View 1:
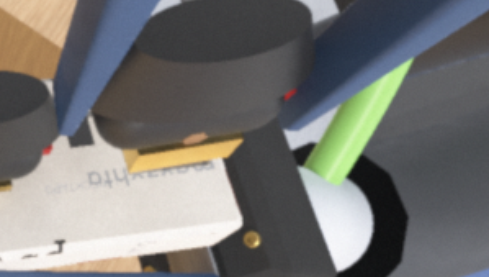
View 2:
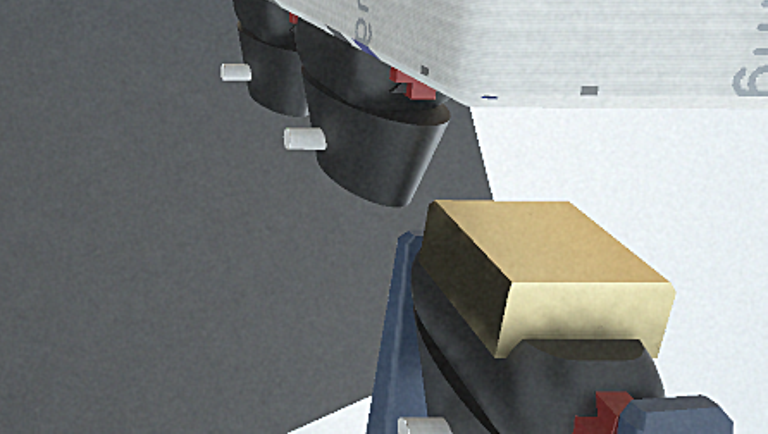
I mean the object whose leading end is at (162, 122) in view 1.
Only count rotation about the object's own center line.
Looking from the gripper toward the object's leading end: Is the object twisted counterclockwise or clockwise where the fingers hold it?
counterclockwise
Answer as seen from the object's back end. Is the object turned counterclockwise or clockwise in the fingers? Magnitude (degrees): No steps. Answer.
6 degrees counterclockwise
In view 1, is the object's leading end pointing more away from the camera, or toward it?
away
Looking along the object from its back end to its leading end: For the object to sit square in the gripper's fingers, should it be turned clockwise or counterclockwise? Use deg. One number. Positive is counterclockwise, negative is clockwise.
-6
